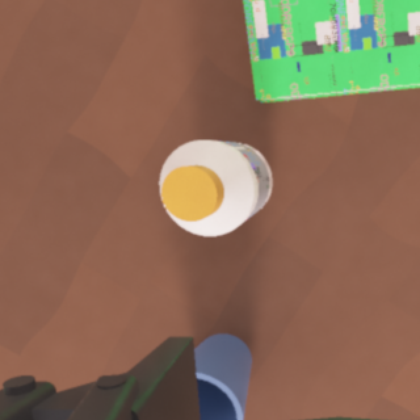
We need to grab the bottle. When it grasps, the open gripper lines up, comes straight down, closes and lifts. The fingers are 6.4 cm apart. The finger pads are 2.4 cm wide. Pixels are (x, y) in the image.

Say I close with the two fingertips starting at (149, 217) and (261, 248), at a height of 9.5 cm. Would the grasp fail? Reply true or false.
true
